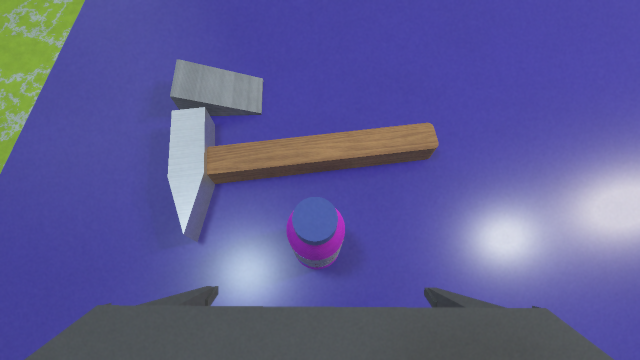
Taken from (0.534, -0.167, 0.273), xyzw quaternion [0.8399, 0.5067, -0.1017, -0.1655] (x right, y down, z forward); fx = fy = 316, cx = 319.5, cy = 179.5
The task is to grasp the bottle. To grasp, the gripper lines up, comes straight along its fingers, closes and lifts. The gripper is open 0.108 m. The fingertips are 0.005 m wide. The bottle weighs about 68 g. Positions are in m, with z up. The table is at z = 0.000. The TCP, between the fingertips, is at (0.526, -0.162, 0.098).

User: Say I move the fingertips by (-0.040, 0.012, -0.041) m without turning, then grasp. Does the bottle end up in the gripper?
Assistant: Yes

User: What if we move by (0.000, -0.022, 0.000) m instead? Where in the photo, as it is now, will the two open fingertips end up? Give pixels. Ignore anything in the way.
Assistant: (179, 310) and (389, 311)

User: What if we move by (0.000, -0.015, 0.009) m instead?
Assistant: (184, 303) and (404, 304)
